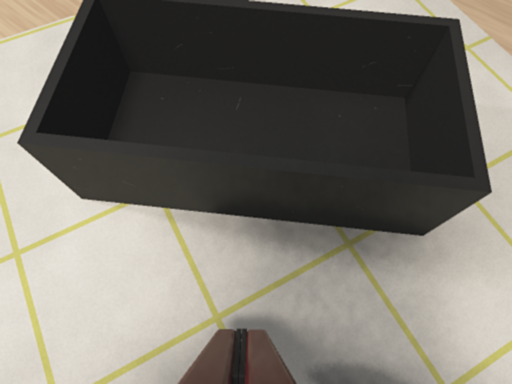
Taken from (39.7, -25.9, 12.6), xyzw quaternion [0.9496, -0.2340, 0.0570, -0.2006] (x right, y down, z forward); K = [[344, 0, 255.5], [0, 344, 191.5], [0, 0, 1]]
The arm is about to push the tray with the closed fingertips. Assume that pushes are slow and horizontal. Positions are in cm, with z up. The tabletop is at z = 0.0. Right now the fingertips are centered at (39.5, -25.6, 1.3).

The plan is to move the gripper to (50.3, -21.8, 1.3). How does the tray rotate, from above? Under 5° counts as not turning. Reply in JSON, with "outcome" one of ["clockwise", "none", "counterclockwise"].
{"outcome": "counterclockwise"}
